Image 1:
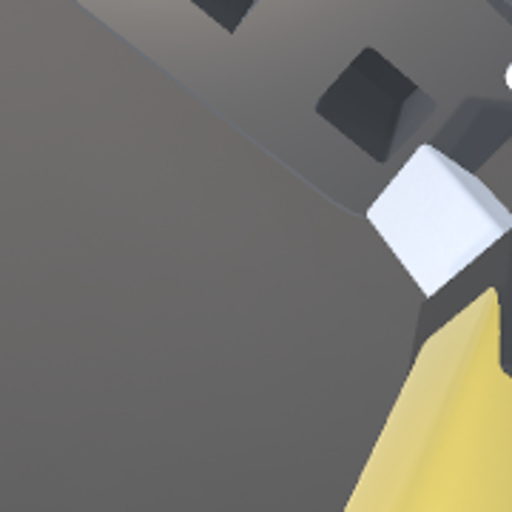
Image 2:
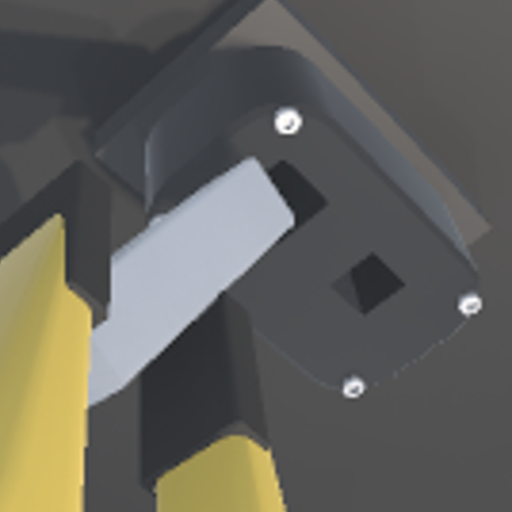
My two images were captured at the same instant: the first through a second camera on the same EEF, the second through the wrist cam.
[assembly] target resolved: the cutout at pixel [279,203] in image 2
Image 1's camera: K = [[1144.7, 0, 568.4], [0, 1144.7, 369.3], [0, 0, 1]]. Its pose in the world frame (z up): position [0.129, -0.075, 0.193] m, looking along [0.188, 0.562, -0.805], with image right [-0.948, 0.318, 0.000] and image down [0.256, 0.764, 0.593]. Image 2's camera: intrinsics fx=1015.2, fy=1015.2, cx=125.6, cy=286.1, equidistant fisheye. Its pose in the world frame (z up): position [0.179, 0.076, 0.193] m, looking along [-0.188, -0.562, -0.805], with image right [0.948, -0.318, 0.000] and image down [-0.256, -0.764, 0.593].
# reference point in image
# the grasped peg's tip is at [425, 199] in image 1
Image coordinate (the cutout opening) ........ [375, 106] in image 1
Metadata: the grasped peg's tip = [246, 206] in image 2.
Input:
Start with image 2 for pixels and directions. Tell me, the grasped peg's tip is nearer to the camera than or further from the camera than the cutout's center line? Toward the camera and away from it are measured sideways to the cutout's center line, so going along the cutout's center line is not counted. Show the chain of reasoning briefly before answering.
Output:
Image 2: tip at [246, 206], cutout at [279, 203]
Image 1: tip at [425, 199], cutout at [375, 106]
Let g be the gap along the axis, d the offset away from image 2's camera, and s the offset to the right in image 2
s ≈ -5.7 mm
In image 2 it looks -0.7 mm out along the axis: 0.54 g + 0.84 d + 0.02 s = -0.7
In image 1 it looks 9.2 mm out along the axis: 0.42 g - 0.72 d + 0.55 s = 9.2
Solving: g = 13.4 mm, d = -9.3 mm
Final answer: nearer
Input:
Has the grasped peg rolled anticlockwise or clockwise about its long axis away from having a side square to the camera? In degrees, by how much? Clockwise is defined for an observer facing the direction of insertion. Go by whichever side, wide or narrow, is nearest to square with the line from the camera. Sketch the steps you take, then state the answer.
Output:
Across its tip, its midline runs from [224, 173] to [268, 239]
Square to the camera, that would run from [220, 176] to [271, 236]
So it's rolled about 7° clockwise
Final answer: clockwise, 7°
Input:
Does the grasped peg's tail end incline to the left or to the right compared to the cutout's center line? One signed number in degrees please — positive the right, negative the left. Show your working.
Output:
Tip at [246, 206]
30 mm back along its center line: [156, 281]
If it were straight, that would be at [267, 322]
The difference has a component of 99.4 px to the left
At about 7.26 px/mm, that's 99.4 / 7.26 = 13.7 mm
Its tail end leans asin(13.7 / 30) = 27° that way, so its tip points to the right
Final answer: -27
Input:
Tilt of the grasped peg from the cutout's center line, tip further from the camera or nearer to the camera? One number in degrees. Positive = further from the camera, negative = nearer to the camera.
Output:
+16
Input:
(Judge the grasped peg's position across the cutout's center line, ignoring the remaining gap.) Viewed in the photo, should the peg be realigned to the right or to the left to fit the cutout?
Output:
Right
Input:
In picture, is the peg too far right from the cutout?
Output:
No
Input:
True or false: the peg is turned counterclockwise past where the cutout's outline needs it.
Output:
False
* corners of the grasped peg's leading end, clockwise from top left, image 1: [424, 141], [485, 183], [427, 252], [363, 215]
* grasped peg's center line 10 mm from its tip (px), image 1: [458, 238]
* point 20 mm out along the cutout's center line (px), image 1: [354, 171]
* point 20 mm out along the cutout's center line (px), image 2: [295, 268]
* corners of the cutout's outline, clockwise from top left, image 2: [228, 203], [283, 157], [330, 202], [276, 245]
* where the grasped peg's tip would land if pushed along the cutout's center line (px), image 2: [238, 165]
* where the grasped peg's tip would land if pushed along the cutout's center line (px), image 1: [435, 155]
